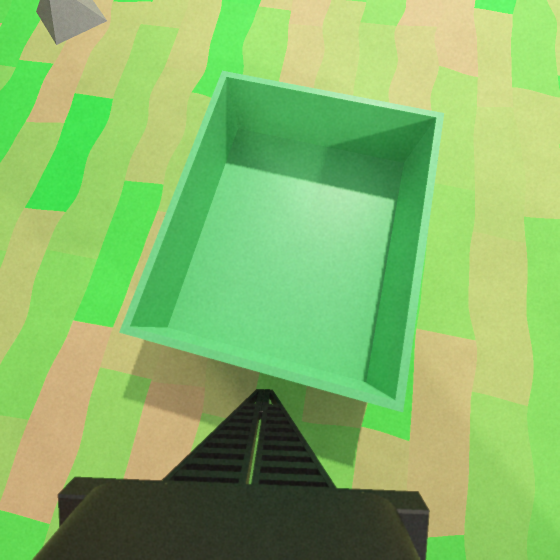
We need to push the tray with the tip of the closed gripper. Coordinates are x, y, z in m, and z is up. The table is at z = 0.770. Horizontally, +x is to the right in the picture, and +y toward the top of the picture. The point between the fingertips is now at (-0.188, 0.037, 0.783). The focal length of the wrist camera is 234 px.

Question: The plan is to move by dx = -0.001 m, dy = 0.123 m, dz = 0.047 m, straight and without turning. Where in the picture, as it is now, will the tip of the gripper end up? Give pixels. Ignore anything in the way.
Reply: (257, 141)

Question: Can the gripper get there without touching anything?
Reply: No
